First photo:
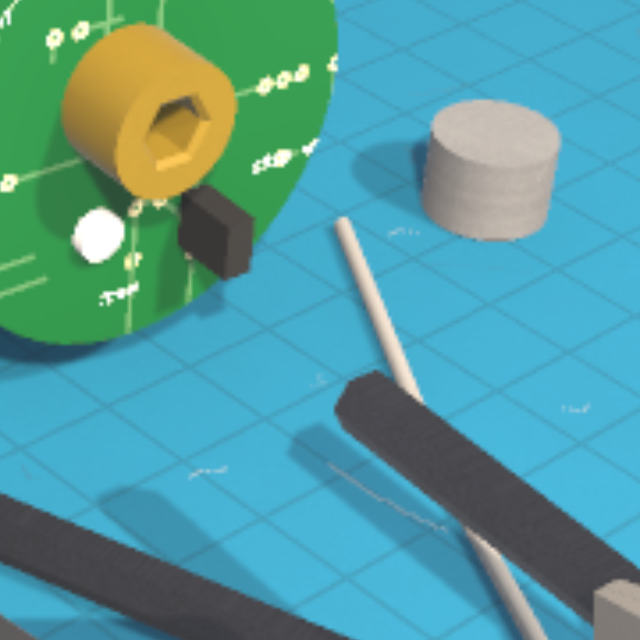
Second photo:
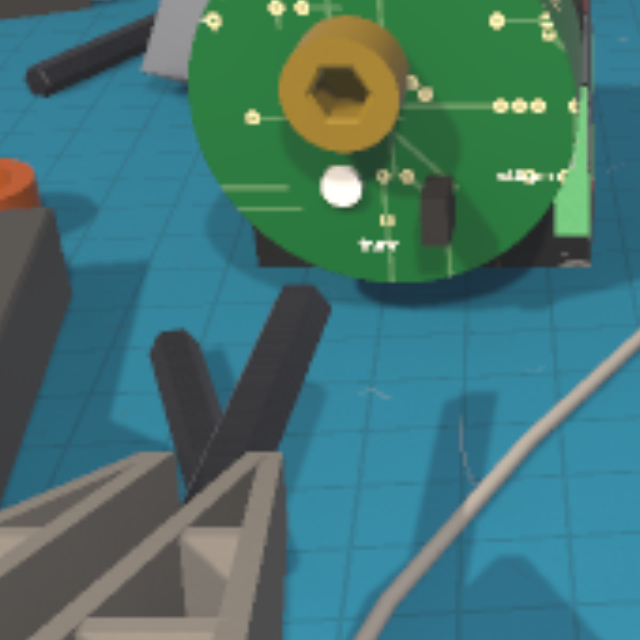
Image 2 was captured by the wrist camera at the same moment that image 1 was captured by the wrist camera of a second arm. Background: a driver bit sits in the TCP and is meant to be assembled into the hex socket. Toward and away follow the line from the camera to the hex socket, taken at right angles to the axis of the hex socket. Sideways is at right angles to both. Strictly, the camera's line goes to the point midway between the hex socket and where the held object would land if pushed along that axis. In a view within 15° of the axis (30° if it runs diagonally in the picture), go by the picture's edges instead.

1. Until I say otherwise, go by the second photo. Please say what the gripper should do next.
Move the driver bit 6.6 mm left and 12.3 mm toward the camera. Then push it straight in.

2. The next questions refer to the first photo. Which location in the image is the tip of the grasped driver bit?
(357, 397)

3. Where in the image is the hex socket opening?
(176, 132)

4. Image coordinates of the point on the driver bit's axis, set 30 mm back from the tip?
(572, 564)

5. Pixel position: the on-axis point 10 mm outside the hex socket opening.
(238, 177)

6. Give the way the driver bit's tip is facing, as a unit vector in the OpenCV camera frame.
[-0.61, -0.53, 0.58]

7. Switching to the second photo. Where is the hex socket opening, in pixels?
(339, 96)

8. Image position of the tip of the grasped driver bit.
(302, 306)

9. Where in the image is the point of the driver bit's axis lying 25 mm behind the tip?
(252, 424)

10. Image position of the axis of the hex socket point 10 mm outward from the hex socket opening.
(324, 124)

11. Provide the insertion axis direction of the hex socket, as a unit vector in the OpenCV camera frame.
[0.00, -0.49, 0.87]

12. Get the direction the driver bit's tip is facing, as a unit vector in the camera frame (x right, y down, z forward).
[0.00, -0.50, 0.87]

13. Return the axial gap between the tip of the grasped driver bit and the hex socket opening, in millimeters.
30.6 mm

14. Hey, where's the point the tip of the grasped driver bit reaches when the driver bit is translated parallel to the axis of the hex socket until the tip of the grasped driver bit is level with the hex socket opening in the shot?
(349, 197)

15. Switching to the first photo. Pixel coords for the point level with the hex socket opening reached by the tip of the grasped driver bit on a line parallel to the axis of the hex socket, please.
(167, 249)
